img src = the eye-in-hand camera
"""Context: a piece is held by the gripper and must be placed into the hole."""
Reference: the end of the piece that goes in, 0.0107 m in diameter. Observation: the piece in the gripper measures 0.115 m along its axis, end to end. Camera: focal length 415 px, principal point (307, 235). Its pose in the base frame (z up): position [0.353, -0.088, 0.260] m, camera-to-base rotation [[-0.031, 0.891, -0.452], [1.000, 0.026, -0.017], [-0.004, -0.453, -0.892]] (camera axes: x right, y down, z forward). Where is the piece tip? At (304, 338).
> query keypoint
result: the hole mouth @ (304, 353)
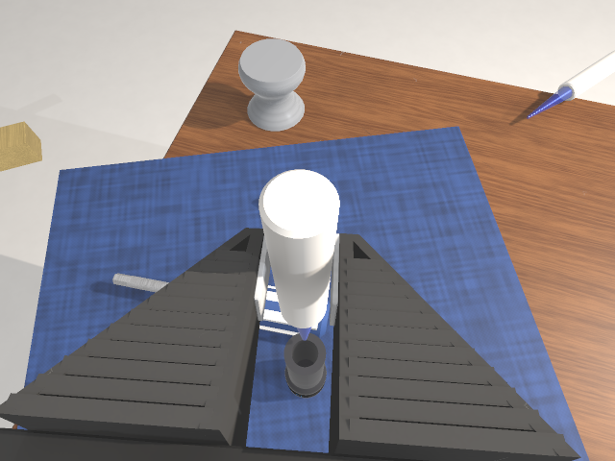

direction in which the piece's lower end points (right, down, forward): [0.00, 0.45, 0.89]
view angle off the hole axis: 11°
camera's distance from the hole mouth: 19.1 cm

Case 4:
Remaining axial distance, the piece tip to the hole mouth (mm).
Hard to tell when looking along the axis: probably 0 to 17 mm. A side view would settle it.
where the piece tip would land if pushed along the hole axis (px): (304, 340)
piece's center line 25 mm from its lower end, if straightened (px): (303, 323)

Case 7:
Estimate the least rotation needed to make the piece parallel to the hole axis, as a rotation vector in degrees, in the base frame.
[0, 0, 0]

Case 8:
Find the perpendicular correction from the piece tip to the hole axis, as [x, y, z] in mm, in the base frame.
[5.6, 0.3, 0.0]

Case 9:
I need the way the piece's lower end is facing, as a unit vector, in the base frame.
[0.00, 0.00, -1.00]

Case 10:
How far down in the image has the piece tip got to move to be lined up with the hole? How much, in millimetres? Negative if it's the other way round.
5.6

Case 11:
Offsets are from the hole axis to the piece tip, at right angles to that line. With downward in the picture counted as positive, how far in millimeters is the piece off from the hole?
-5.6 mm

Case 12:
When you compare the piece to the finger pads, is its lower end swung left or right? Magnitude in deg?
0°

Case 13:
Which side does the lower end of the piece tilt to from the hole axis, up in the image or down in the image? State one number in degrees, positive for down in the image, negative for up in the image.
0

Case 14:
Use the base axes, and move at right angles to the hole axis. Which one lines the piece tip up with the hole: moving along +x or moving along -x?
+x
